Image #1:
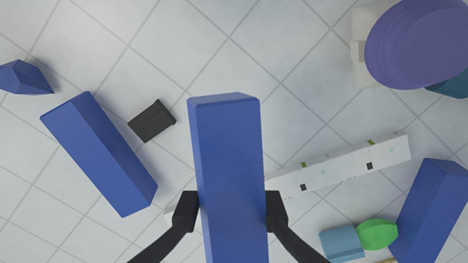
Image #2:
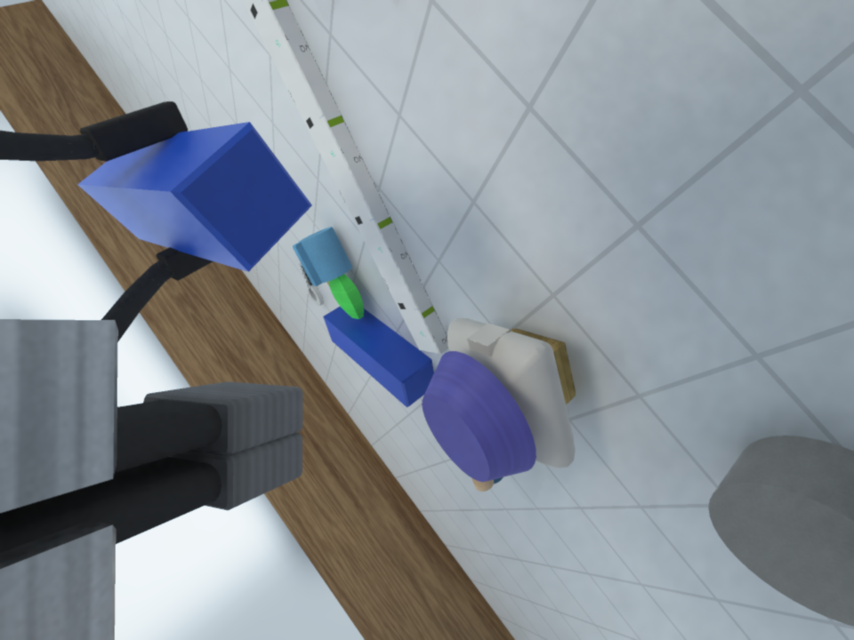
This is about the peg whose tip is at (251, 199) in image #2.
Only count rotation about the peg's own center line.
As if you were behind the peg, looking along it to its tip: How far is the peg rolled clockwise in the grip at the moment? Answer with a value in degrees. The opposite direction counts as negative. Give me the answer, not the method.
+16
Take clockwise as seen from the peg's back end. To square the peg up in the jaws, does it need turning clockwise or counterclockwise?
Counterclockwise
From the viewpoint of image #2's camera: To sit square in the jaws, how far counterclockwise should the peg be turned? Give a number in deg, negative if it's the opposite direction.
-16
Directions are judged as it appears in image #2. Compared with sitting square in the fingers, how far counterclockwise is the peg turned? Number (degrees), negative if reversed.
+16
